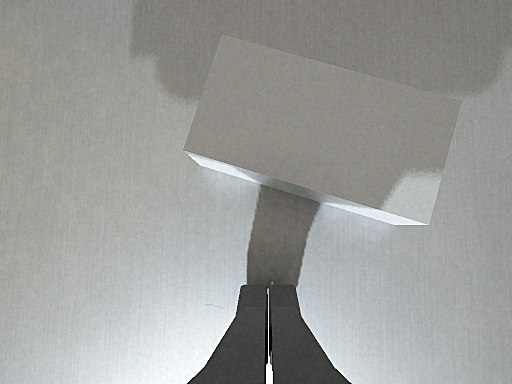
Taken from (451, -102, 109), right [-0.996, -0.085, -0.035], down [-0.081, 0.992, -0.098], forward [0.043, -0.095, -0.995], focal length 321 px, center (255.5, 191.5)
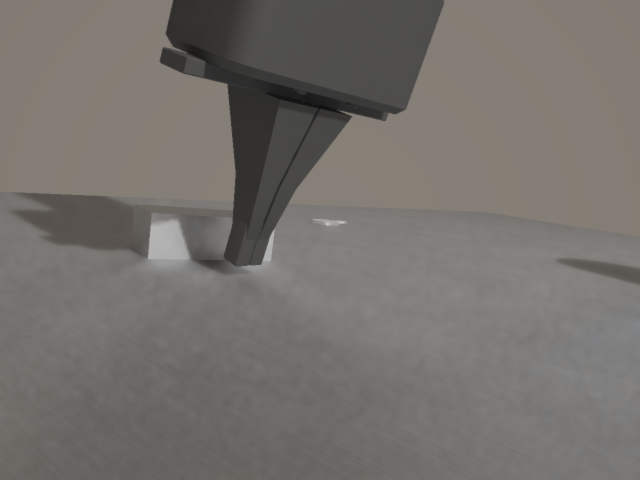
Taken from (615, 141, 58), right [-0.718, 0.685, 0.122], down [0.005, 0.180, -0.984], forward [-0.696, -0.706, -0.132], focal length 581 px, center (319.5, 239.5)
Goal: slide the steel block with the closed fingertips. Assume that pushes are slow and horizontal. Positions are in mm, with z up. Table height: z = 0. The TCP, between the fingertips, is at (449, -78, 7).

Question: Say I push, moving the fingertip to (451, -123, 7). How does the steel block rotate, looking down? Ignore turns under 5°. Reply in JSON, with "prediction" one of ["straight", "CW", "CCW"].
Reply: {"prediction": "CW"}
